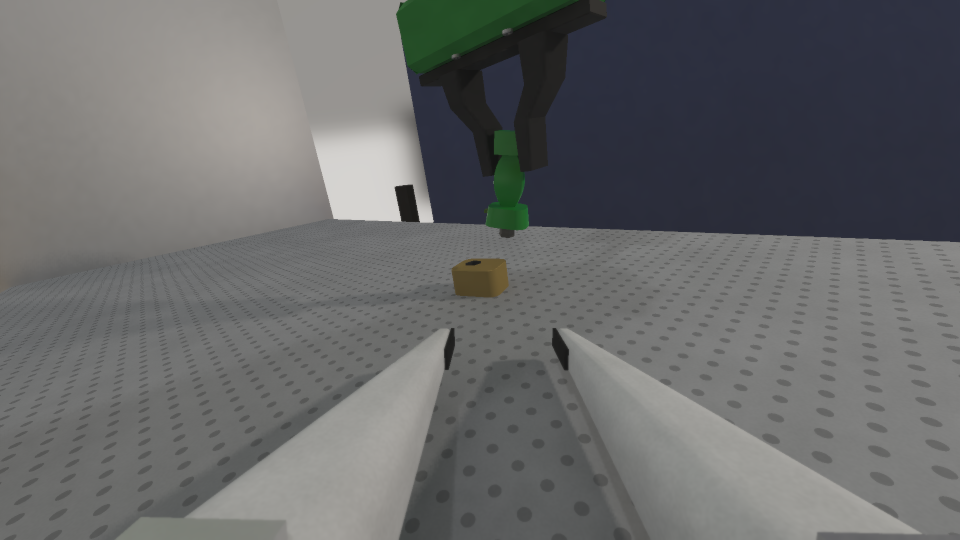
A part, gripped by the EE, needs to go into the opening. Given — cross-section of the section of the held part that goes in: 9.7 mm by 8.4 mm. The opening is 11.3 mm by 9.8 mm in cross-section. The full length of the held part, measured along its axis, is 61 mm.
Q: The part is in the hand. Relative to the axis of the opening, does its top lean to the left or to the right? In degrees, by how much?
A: 8 degrees right
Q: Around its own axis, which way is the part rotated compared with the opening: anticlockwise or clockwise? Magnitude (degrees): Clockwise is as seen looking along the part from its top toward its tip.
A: Can't tell exactly from this view: probably between 15 degrees clockwise and 15 degrees anticlockwise. I'd look again from closer, or from another side.
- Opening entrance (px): x=473, y=263
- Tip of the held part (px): x=506, y=235
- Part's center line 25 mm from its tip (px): x=508, y=195
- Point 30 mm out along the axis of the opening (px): x=466, y=219
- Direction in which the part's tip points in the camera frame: [-0.01, 0.91, 0.41]
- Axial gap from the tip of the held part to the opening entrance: 18.7 mm
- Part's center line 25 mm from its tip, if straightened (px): x=501, y=195
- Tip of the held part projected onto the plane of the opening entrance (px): x=510, y=264
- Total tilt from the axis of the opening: 12 degrees
